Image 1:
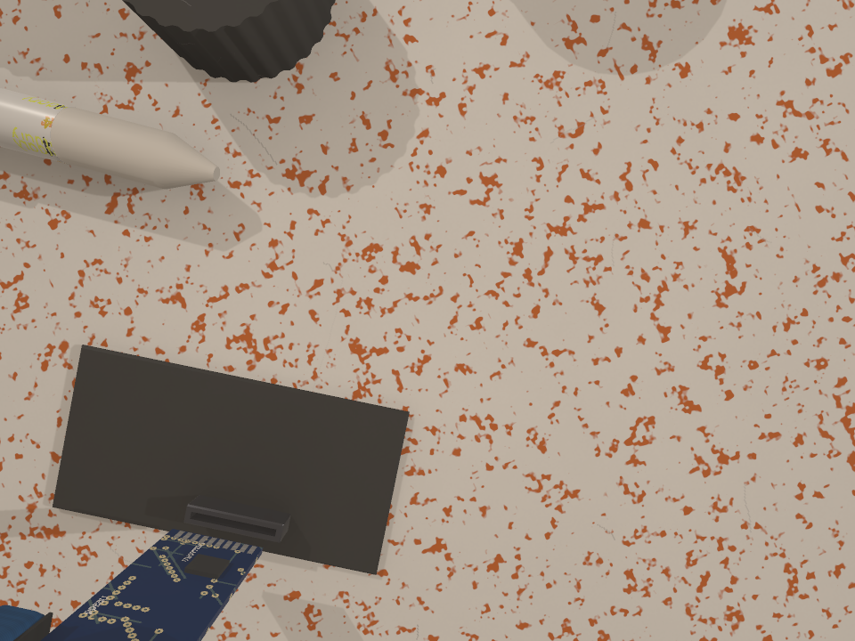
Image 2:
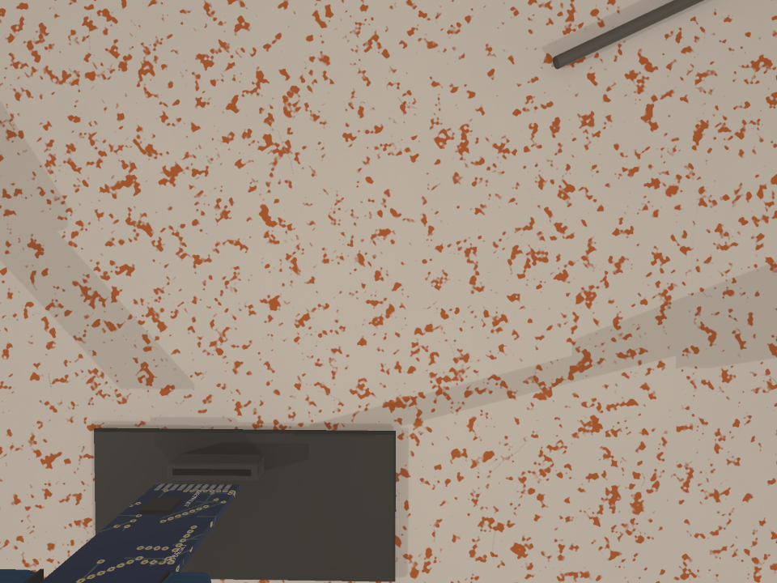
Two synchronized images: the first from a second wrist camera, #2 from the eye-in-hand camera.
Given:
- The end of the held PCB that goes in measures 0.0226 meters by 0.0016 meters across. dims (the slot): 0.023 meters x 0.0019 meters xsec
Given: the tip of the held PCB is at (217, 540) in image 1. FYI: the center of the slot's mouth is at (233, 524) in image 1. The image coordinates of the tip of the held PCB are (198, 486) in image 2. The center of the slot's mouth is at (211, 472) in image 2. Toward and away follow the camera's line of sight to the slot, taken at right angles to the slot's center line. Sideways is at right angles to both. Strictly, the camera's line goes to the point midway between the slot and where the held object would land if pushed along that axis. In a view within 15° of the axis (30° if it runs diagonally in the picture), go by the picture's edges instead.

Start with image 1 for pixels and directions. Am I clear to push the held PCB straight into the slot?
Yes. It's lined up and straight, so push it straight in.
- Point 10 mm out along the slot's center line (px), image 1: (216, 541)
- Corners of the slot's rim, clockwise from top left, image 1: (191, 511), (276, 529), (275, 536), (189, 518)
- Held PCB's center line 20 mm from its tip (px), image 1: (175, 586)
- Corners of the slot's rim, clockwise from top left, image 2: (172, 468), (251, 469), (251, 476), (172, 475)
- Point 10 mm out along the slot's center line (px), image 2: (196, 488)
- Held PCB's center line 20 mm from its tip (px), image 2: (159, 526)
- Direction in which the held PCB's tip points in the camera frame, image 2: [0.02, -0.03, 1.00]
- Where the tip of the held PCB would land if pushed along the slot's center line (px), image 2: (212, 472)
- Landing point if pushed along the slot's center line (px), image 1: (232, 524)
